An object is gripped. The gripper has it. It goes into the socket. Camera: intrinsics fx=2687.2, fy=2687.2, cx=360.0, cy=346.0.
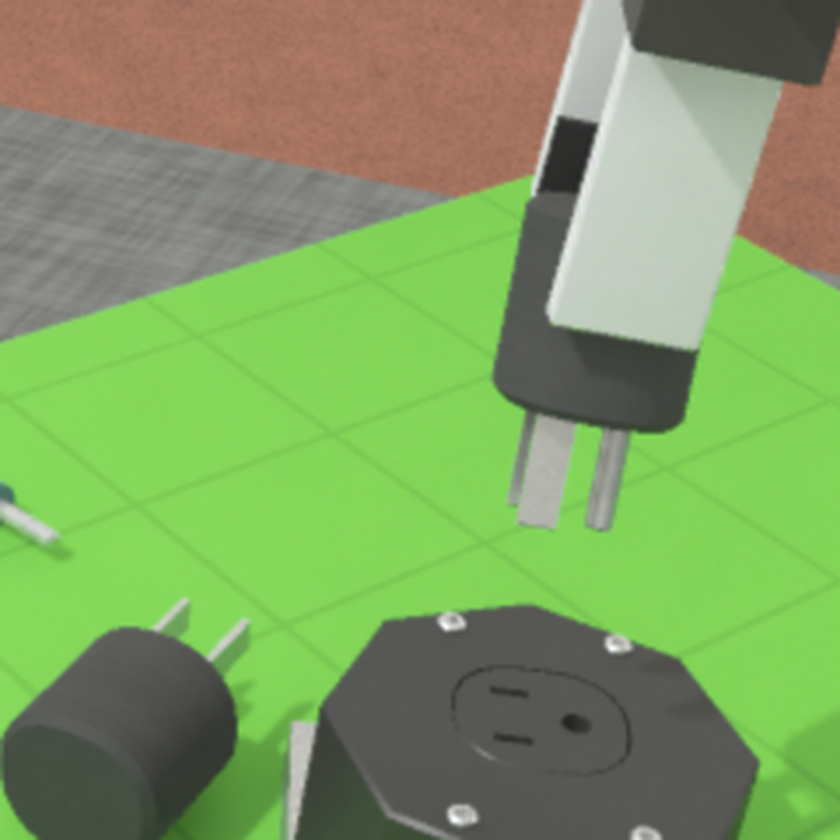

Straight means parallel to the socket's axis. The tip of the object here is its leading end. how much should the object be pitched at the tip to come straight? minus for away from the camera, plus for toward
-20°
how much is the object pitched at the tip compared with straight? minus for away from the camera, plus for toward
+20°
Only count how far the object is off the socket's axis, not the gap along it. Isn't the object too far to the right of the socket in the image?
No
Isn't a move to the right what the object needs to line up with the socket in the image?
Yes
